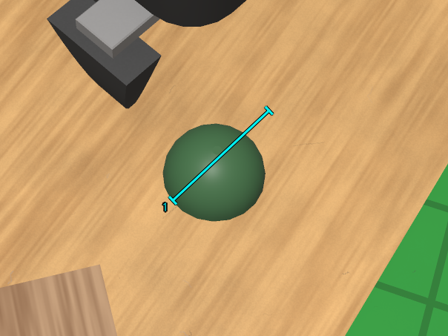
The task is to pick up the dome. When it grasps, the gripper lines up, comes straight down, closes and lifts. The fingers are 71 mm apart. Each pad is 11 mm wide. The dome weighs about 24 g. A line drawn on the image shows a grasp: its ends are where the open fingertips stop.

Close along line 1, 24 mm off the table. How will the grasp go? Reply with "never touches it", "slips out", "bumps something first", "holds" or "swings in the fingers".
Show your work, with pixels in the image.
Open fingertips: [172, 200] and [269, 110]
Way in: clear.
The fingers overlap it by 3 mm from their tips.
They meet a corner or a slope.
That's too steep for friction to hold.
Answer: slips out
